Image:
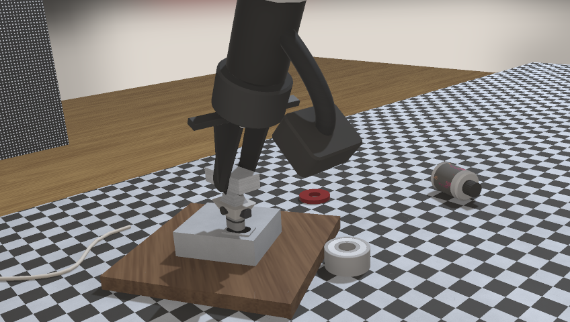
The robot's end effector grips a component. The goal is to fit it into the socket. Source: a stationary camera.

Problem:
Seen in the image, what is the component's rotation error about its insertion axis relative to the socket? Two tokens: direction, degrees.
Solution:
clockwise 31
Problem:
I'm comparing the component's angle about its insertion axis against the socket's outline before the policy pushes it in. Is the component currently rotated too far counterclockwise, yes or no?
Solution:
No.
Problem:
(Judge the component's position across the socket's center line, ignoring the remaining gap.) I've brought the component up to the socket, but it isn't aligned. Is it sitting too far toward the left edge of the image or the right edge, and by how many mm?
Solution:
The left edge, 2.2 mm
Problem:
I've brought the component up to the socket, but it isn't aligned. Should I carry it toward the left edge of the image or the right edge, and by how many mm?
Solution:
The right edge, 2.2 mm
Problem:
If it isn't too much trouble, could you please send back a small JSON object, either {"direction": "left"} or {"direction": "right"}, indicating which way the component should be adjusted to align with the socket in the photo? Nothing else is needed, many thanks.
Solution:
{"direction": "right"}
